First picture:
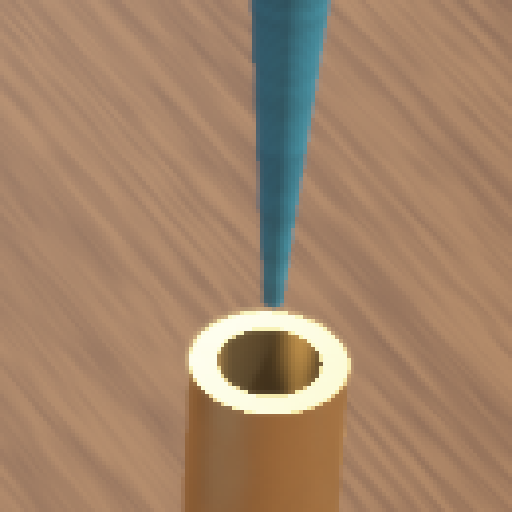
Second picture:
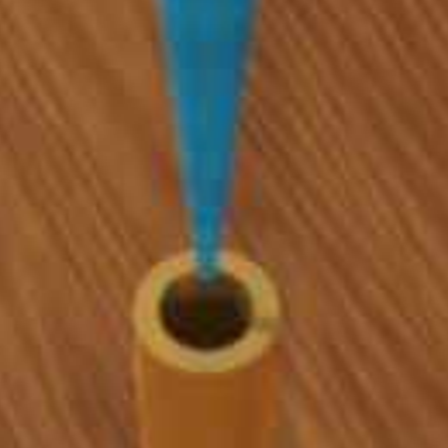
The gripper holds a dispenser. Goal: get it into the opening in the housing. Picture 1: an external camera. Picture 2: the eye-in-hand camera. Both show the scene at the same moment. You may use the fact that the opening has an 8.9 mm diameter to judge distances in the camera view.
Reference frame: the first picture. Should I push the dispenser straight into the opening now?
Yes. It's lined up and straight, so guide it straight in.
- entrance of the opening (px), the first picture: (269, 362)
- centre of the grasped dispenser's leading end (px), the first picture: (272, 301)
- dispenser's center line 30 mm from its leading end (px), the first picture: (289, 6)
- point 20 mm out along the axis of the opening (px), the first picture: (280, 171)
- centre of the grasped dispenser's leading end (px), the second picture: (206, 271)
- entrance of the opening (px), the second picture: (206, 309)
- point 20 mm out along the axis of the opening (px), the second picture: (206, 181)
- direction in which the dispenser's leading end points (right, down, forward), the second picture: [0.00, 0.52, 0.85]
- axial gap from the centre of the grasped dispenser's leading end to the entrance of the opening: 6.4 mm
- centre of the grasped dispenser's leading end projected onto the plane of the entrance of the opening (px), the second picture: (206, 310)
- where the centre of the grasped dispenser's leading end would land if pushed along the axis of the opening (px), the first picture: (269, 362)
